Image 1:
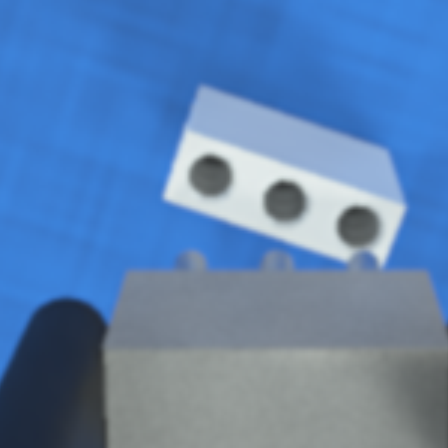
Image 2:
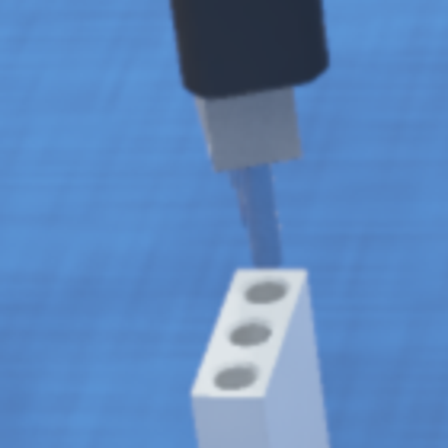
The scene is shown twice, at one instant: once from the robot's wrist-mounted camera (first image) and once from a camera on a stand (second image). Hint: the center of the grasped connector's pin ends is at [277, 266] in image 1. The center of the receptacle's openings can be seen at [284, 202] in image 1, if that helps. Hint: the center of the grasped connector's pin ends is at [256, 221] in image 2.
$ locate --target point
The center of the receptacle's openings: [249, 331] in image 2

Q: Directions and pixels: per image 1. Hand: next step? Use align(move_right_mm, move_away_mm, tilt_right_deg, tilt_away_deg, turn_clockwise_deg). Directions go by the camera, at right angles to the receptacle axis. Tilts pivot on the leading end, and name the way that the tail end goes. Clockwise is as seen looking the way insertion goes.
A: align(1.2, -3.3, 0, 0, 20)
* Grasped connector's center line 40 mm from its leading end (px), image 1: [277, 385]
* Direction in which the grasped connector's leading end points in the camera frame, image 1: [0.00, -0.20, 0.98]
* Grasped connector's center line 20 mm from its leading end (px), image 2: [241, 107]
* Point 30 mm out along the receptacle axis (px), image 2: [226, 166]
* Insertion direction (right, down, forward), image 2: [0.09, 0.79, 0.61]
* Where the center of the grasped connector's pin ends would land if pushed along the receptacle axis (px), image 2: [271, 332]
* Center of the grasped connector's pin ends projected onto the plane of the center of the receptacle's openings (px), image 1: [277, 223]
